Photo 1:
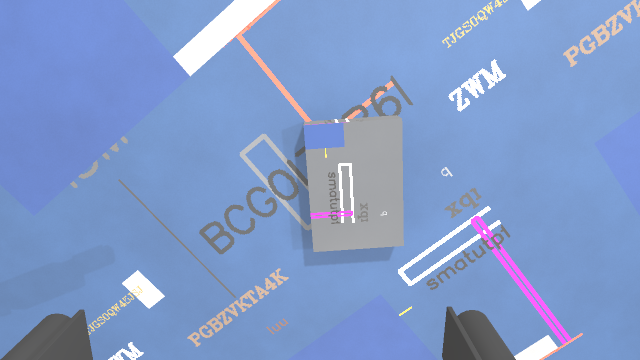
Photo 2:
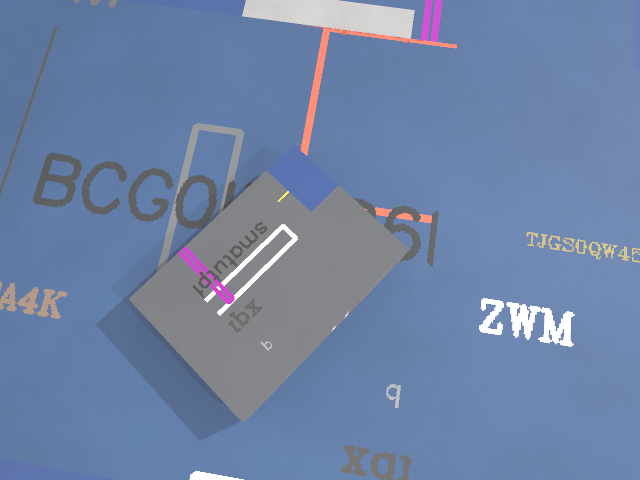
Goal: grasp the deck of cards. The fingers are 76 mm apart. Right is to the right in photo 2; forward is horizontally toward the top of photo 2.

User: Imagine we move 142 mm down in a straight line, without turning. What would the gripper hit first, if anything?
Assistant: Nothing
